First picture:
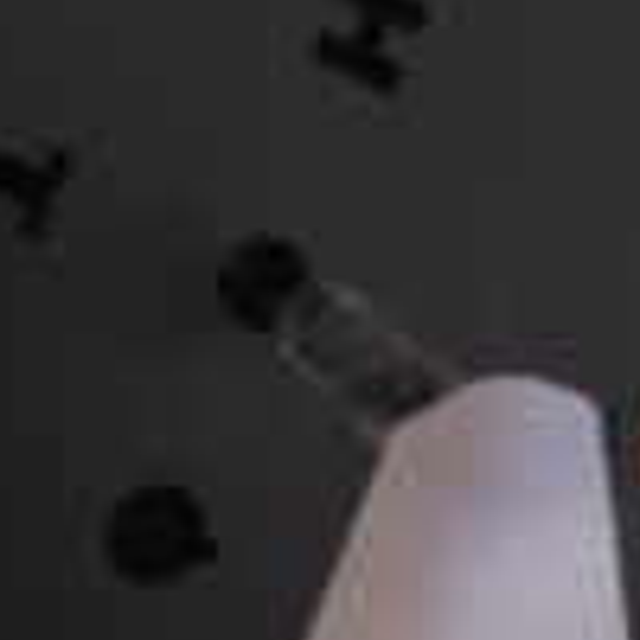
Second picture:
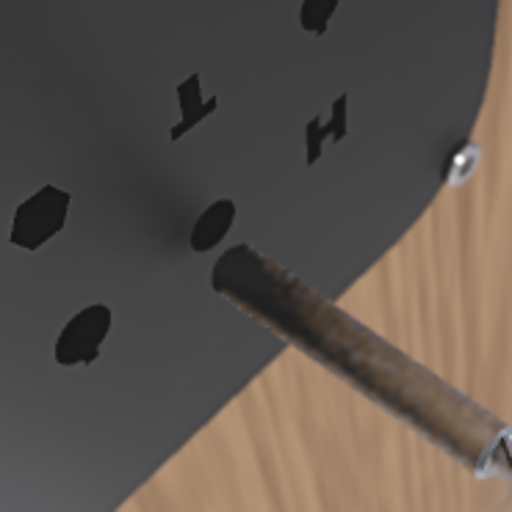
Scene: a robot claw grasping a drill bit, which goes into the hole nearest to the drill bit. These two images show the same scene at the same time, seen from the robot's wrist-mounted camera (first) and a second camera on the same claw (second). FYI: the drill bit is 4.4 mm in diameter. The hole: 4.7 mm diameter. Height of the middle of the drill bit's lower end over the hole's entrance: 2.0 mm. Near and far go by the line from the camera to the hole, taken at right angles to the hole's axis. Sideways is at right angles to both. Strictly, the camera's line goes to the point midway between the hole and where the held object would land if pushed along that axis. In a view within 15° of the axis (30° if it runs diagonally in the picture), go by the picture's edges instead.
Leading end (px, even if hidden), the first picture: (319, 325)
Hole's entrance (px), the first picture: (263, 283)
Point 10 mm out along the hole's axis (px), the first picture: (352, 326)
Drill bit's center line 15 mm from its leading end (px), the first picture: (412, 407)
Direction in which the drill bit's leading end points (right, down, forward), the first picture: [-0.37, -0.25, 0.89]
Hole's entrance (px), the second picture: (213, 225)
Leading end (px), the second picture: (230, 266)
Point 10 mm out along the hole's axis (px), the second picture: (318, 297)
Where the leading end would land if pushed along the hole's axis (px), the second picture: (209, 252)
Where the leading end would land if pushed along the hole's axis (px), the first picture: (301, 317)
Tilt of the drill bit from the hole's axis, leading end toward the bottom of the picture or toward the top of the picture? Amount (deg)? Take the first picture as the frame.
Up, 5°
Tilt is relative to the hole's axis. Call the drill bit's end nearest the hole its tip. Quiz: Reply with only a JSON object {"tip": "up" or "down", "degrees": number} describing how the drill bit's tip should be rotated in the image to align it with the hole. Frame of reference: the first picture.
{"tip": "down", "degrees": 5}
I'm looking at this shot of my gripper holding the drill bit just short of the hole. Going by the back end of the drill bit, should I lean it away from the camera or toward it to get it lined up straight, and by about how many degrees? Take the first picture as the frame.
Away from the camera, 8°
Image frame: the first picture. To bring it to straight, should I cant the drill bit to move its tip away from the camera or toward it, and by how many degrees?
Tip toward the camera, 8°
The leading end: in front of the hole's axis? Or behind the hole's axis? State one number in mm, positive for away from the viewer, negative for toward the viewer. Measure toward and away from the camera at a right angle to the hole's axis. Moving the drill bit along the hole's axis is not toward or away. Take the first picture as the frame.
3
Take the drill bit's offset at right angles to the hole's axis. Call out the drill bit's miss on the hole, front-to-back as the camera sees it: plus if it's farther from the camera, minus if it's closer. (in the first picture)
+3 mm
